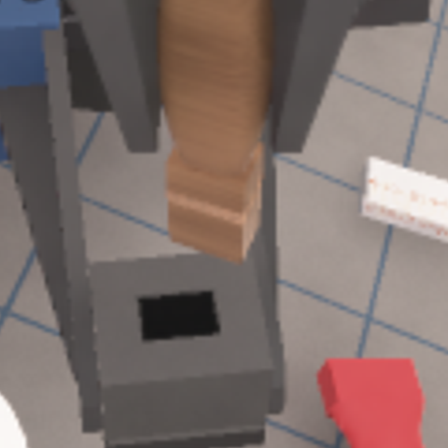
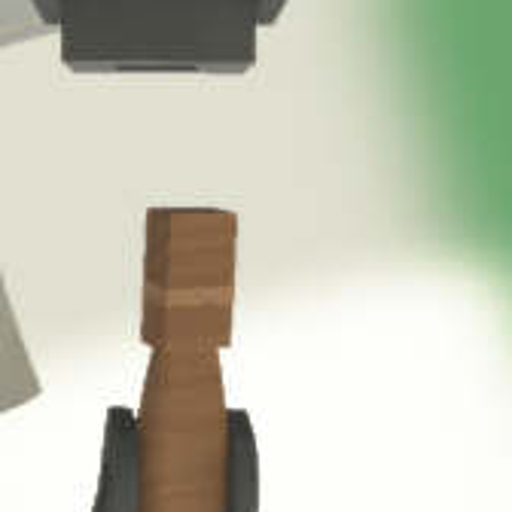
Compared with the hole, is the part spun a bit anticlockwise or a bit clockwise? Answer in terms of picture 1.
clockwise
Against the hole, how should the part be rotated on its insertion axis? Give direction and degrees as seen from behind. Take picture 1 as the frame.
Anticlockwise 29°
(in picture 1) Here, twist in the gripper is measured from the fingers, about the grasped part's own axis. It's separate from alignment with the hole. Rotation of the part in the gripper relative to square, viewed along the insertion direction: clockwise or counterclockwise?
Clockwise
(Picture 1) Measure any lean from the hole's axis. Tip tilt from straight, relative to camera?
4° away from the camera.
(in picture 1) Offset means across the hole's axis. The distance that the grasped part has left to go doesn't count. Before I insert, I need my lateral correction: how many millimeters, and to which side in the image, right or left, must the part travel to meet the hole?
4.5 mm, left
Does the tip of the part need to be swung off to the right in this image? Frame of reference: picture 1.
No.
